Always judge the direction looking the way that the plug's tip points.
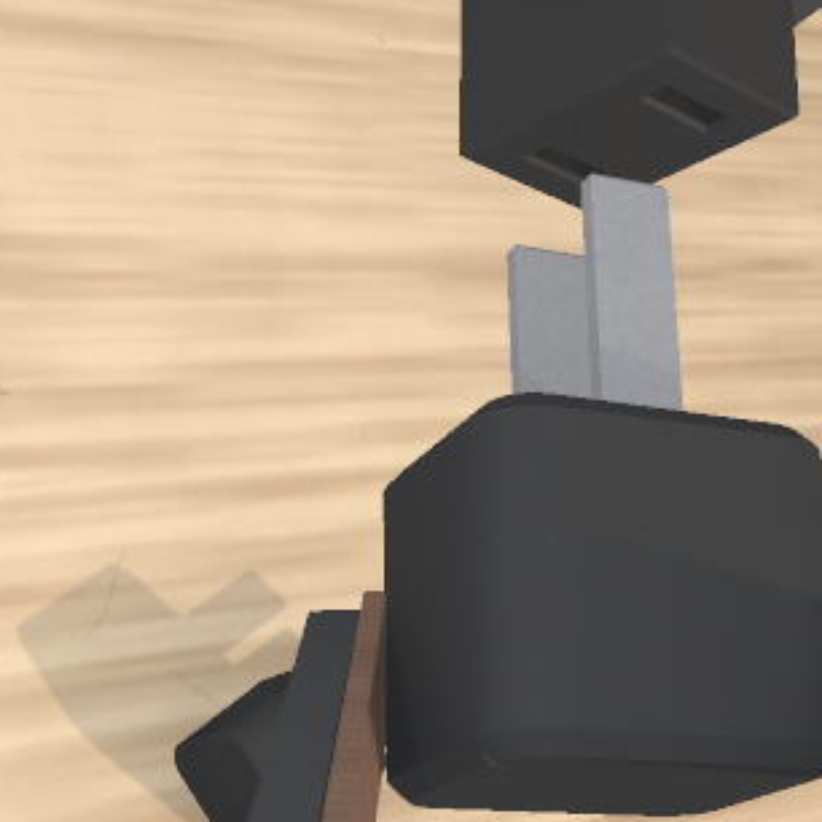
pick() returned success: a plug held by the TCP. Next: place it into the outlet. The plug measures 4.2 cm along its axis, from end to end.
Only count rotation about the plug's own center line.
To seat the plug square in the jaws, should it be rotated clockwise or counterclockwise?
Counterclockwise
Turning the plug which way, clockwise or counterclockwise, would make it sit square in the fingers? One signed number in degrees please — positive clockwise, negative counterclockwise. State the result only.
-25.6
